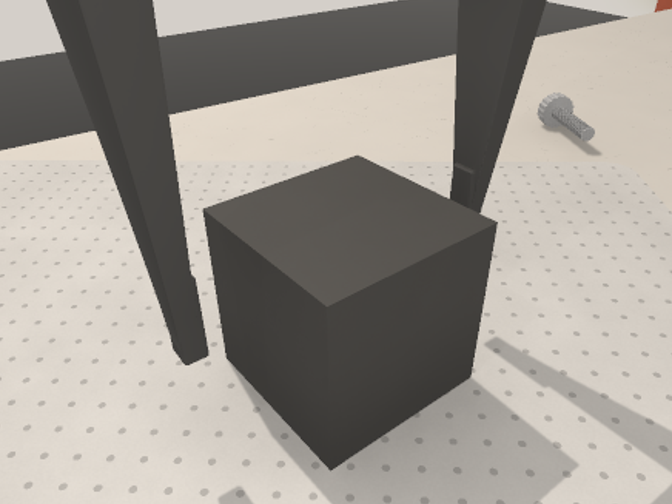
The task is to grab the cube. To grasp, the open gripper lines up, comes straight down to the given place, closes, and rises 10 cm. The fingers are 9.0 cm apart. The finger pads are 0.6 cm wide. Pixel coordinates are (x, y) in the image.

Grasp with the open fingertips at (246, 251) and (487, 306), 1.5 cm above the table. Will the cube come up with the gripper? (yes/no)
no
